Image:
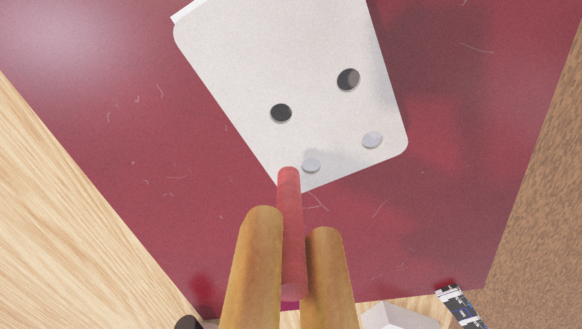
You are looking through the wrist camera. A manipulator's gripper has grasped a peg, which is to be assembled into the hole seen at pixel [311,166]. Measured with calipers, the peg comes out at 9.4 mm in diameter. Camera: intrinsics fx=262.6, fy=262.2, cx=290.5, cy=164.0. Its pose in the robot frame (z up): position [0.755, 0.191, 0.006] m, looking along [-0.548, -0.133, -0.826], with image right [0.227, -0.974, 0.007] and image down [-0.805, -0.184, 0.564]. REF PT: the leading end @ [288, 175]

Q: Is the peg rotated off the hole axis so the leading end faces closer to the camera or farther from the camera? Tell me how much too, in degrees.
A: closer, 2°
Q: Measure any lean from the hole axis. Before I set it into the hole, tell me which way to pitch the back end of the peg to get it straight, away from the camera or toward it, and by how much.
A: Toward the camera by 2°
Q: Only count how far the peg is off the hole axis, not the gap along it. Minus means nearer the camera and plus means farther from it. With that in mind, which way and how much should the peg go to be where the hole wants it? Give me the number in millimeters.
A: +16.5 mm
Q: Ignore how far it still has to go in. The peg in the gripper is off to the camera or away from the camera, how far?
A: To the camera, 16.5 mm.
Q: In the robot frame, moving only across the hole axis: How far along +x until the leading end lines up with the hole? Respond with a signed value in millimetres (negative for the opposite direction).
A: -12.4
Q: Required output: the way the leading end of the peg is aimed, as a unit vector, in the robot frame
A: [0.03, 0.02, -1.00]
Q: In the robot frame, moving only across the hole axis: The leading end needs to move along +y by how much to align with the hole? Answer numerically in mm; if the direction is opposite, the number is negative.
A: -15.6
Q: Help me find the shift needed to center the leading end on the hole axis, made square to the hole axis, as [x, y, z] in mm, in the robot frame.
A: [-12.4, -15.6, 0.0]
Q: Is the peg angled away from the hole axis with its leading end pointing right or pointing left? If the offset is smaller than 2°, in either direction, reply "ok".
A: ok
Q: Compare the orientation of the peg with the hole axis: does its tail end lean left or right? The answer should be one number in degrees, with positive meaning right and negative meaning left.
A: +1
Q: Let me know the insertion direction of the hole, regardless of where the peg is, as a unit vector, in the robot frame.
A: [0.00, 0.00, -1.00]
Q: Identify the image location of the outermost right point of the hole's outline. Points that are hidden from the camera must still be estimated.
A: [321, 166]
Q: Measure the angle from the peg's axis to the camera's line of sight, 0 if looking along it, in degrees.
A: 38°
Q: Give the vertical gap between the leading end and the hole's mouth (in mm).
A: 28.4 mm
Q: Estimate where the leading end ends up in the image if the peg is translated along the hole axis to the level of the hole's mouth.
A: [288, 141]
